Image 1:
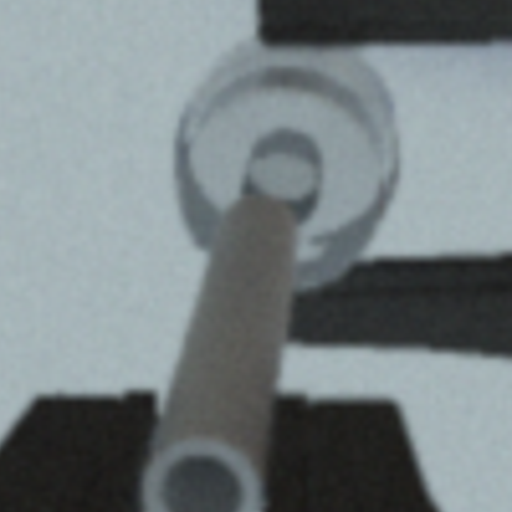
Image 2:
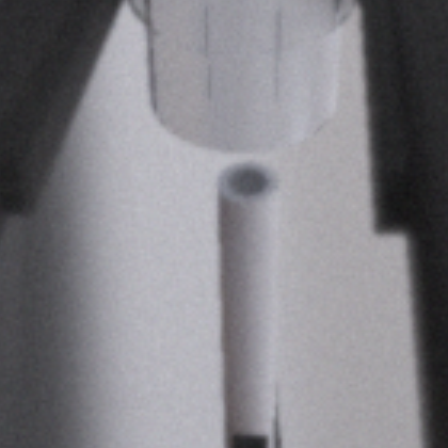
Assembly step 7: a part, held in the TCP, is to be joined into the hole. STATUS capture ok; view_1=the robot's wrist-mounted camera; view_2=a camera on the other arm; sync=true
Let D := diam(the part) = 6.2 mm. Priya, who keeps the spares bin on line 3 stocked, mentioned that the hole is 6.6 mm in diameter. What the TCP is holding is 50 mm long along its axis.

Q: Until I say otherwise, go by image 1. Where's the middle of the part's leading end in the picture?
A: (258, 232)
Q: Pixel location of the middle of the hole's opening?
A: (280, 192)
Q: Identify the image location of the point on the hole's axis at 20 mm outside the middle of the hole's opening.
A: (268, 258)
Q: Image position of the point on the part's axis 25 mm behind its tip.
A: (236, 334)
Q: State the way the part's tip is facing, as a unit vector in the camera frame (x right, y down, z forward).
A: [0.11, -0.24, 0.96]
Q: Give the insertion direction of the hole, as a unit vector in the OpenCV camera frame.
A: [0.11, -0.24, 0.96]
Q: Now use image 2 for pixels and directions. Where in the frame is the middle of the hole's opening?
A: (243, 96)
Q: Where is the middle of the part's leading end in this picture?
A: (247, 182)
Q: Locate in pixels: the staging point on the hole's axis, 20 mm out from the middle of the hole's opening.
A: (244, 245)
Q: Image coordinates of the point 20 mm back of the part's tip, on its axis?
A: (248, 311)
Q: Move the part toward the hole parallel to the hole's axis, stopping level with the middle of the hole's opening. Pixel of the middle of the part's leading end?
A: (247, 89)
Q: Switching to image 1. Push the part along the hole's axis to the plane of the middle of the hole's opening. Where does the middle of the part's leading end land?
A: (266, 195)
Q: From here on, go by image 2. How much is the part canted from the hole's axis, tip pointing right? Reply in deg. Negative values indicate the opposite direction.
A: 0
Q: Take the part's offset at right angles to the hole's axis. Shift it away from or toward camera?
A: Toward
